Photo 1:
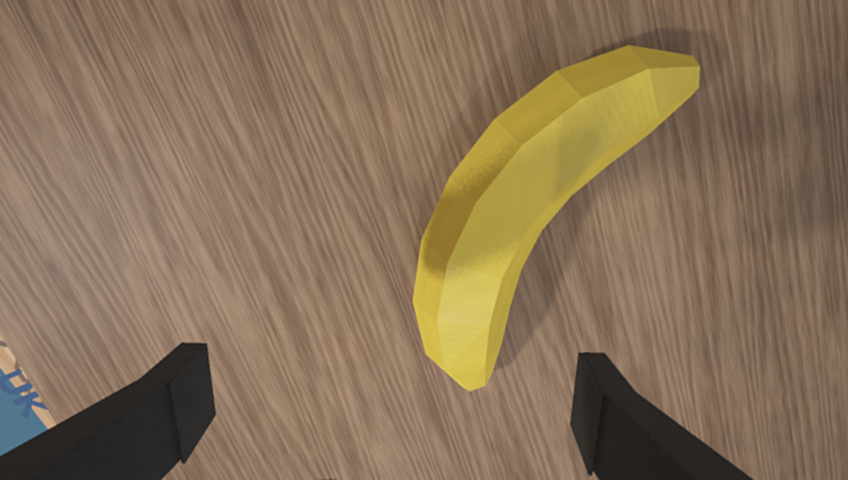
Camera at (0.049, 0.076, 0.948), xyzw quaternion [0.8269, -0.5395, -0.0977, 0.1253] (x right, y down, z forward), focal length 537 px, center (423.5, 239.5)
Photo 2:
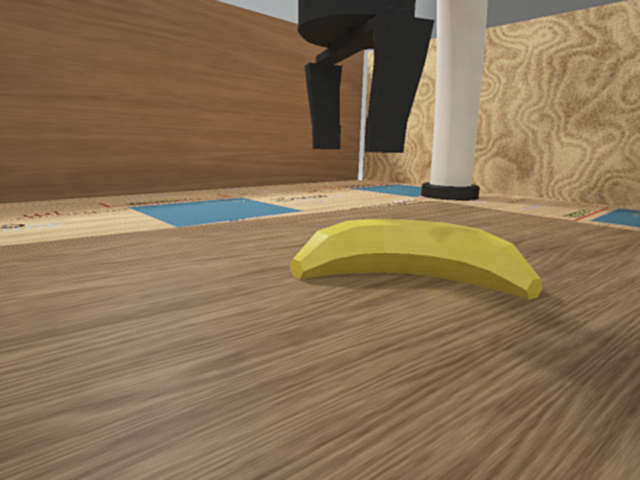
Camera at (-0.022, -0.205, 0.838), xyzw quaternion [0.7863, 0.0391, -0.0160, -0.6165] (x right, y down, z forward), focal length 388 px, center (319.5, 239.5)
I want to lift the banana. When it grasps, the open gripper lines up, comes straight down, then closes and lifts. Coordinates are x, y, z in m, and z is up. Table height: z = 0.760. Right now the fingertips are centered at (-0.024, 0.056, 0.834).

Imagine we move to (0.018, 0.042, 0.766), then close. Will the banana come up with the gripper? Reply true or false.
true
